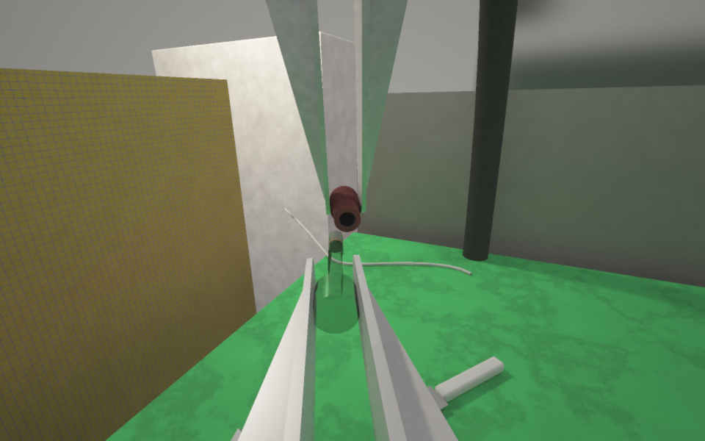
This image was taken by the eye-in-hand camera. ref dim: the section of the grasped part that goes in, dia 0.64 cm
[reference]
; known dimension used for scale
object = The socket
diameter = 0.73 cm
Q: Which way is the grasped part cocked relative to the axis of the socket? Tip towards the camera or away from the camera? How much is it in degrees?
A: Towards, 1 degree

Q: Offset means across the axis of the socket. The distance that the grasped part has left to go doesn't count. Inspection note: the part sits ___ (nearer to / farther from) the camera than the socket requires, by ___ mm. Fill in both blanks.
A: Farther from, 5.3 mm

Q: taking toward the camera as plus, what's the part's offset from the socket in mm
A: -5.3 mm

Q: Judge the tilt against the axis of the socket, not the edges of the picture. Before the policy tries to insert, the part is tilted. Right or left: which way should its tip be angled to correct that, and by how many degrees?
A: Left, 2 degrees

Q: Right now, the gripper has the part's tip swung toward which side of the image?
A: Right

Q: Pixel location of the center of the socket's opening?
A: (347, 219)

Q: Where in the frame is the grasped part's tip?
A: (335, 236)

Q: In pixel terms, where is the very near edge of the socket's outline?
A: (346, 212)

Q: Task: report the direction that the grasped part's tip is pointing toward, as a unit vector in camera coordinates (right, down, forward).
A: [-0.03, -0.41, 0.91]

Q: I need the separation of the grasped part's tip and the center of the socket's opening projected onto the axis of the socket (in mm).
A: 5.3 mm

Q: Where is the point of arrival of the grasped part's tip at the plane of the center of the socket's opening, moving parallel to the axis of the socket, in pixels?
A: (335, 231)
